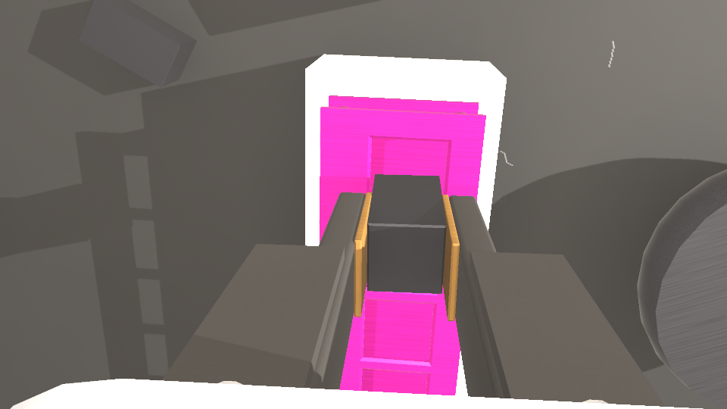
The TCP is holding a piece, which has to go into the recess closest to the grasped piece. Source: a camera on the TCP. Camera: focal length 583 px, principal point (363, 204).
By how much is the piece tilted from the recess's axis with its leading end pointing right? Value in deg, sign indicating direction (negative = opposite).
0
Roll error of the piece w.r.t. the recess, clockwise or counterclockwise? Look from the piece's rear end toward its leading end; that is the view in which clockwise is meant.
Counterclockwise
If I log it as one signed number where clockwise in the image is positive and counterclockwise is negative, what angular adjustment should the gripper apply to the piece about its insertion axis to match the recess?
2°
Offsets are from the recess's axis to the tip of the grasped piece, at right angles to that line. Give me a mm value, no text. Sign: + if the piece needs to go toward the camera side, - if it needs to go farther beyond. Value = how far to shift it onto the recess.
5.3
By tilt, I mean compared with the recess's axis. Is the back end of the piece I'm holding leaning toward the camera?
No.
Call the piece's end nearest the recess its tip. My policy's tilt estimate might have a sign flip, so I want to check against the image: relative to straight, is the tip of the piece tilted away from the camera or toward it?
The tip is tilted toward the camera.
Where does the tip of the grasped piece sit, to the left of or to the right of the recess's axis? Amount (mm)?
Left, 0.3 mm
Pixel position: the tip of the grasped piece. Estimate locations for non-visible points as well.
(406, 204)
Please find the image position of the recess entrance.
(407, 177)
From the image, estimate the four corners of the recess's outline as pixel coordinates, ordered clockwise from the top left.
(371, 138), (448, 142), (442, 214), (368, 210)
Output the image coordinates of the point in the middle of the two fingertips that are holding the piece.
(405, 224)
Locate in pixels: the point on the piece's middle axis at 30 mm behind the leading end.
(405, 248)
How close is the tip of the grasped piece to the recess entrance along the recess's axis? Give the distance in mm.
10.2 mm
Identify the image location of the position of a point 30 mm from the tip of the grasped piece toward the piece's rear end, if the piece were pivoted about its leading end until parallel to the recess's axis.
(405, 244)
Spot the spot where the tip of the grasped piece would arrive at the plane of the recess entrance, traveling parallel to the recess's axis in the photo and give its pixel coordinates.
(406, 193)
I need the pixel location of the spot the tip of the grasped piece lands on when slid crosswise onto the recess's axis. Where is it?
(407, 187)
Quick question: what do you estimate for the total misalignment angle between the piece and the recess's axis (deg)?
2°
